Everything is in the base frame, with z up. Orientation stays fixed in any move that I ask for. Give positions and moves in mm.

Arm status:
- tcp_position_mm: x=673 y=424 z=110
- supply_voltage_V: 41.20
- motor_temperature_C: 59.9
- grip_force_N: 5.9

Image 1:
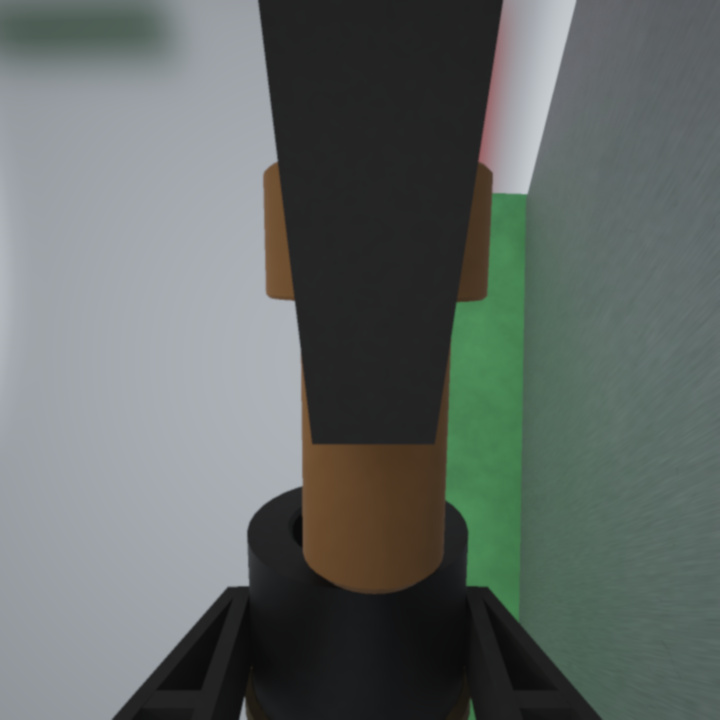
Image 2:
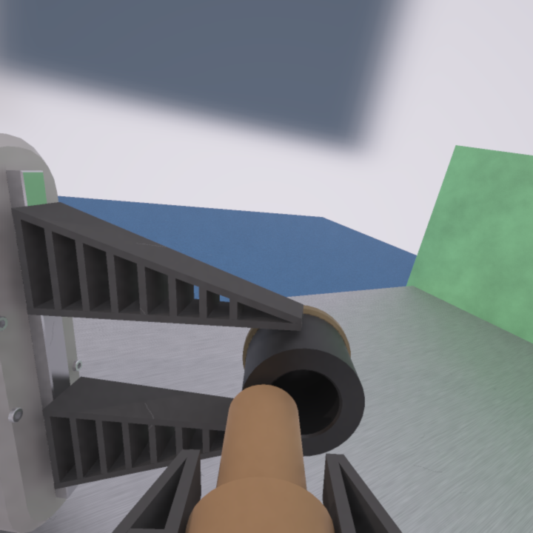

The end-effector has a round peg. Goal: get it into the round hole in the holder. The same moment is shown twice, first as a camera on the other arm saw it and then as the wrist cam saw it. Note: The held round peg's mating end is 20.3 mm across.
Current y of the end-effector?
424
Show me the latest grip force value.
5.9 N
